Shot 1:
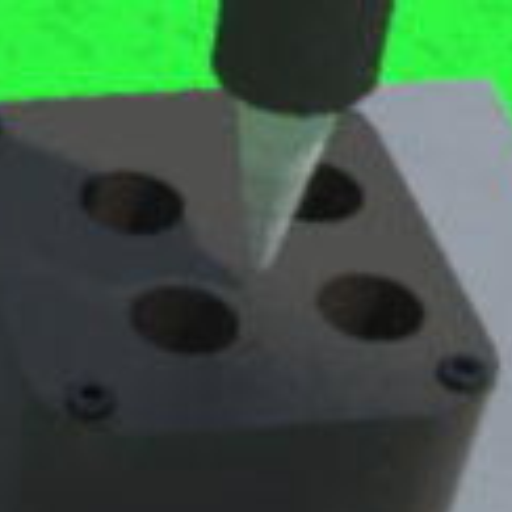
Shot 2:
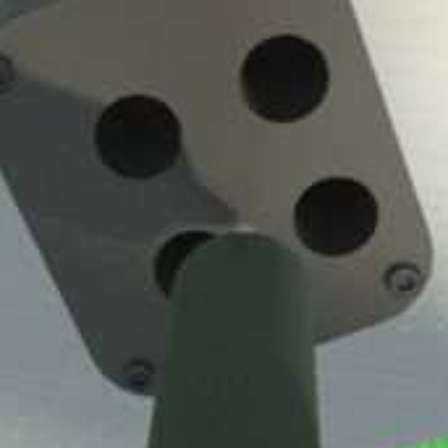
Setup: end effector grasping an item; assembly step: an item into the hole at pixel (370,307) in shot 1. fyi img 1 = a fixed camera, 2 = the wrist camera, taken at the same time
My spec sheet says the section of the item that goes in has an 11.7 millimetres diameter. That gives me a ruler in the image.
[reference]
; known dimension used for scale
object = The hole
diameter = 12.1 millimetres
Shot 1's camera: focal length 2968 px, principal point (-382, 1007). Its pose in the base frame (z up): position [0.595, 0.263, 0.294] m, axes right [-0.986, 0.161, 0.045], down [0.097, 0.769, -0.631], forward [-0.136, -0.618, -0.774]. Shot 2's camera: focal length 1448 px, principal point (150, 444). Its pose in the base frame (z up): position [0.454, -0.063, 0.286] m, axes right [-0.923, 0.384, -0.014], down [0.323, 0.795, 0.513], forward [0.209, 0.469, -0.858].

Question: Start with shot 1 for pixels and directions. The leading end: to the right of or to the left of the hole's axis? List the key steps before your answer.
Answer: Leading end at (259, 261), hole at (370, 307)
Gap along the axis ≈ 3.8 mm
Pushed straight in, it lands at (252, 290)
Its miss has a component of 118.5 px to the left
Scale that way ≈ 9.27 px/mm
Offset = 118.5 / 9.27 = 12.8 mm
=> Left
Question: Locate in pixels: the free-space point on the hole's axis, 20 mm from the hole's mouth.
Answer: (416, 150)
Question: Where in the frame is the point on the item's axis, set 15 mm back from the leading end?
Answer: (281, 138)
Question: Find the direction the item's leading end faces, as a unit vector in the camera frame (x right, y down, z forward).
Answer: [0.00, 0.67, 0.74]
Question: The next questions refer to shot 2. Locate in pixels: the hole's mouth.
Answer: (335, 217)
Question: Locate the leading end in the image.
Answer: (244, 232)
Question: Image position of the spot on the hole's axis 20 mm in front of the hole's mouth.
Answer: (350, 276)
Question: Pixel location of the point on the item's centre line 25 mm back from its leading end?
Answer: (241, 303)
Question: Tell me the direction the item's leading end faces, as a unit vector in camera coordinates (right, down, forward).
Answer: [0.07, -0.48, 0.88]
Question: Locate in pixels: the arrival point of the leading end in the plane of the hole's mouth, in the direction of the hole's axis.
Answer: (243, 221)
